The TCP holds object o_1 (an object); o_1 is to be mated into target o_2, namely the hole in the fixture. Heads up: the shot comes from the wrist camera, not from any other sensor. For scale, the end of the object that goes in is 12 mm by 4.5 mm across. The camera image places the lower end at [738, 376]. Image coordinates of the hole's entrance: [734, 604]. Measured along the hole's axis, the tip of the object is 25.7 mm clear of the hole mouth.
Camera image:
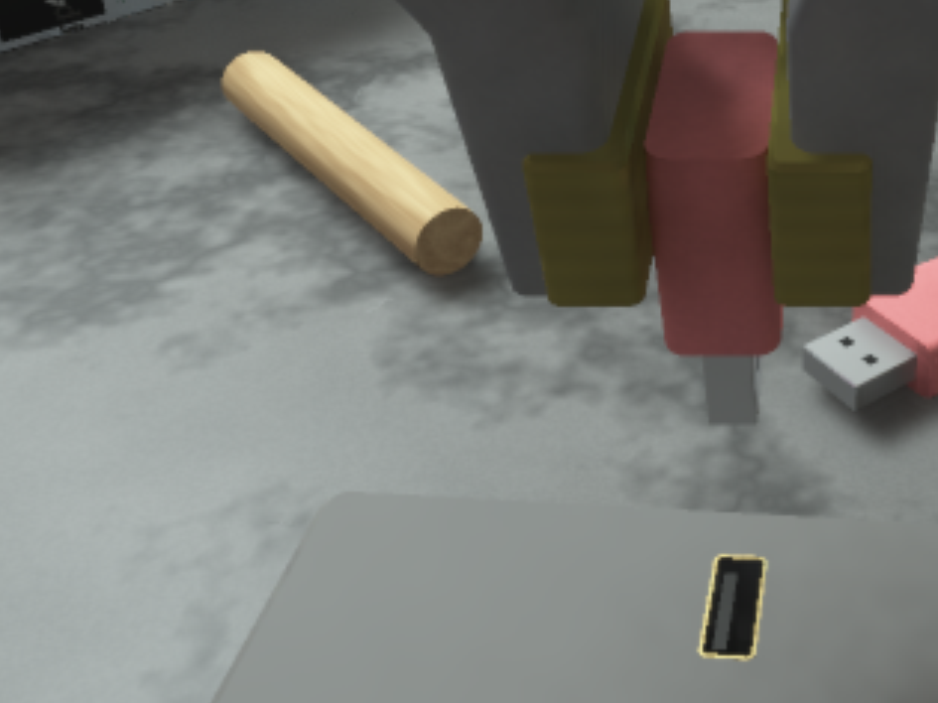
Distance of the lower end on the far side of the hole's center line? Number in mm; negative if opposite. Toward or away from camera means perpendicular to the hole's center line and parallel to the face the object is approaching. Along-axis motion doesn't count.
+3.8

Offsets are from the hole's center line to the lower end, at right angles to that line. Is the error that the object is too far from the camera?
Yes

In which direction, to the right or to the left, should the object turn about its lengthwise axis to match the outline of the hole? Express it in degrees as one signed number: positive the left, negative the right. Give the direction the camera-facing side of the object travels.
+2

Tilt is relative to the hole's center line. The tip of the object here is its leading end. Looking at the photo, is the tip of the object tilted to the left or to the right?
To the right.

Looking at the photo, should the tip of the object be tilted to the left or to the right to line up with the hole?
To the left.

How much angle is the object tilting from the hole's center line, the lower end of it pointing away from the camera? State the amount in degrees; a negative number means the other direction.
+9

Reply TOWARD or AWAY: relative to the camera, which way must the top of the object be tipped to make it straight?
AWAY

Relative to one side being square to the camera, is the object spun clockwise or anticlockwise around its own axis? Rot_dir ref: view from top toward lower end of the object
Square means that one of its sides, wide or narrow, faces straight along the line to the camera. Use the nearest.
Clockwise
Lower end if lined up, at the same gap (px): [733, 402]
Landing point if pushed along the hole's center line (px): [737, 575]
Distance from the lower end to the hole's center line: 3.8 mm
